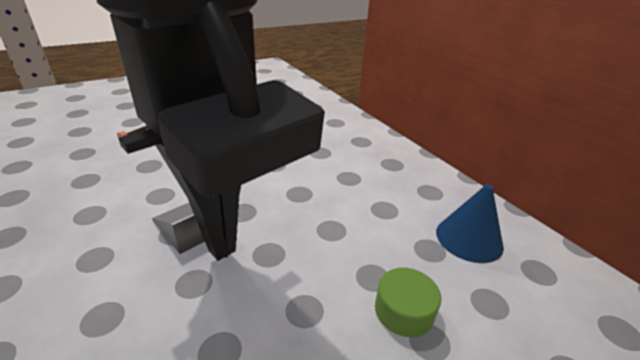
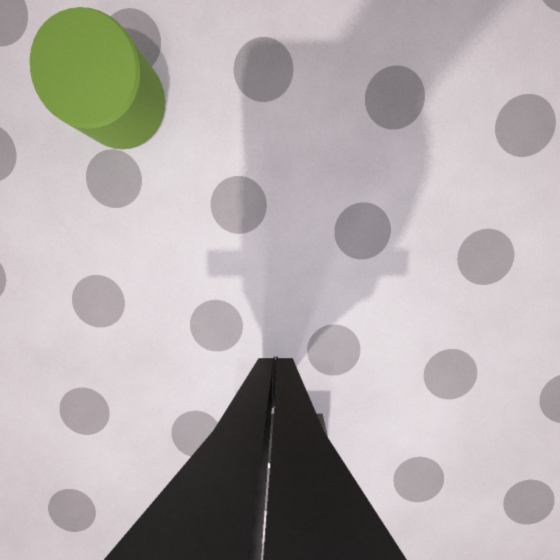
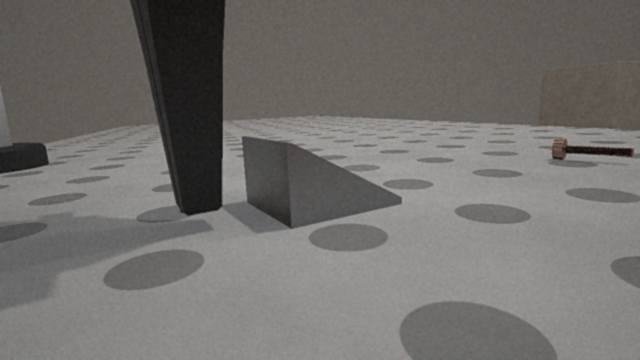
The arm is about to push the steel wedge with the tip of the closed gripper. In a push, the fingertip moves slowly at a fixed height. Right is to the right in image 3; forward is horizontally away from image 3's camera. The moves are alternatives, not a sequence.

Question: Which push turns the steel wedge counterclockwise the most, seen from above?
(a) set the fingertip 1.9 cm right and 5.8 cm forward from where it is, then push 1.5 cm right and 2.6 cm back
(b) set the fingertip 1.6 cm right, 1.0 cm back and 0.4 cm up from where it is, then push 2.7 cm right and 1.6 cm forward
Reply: (b)
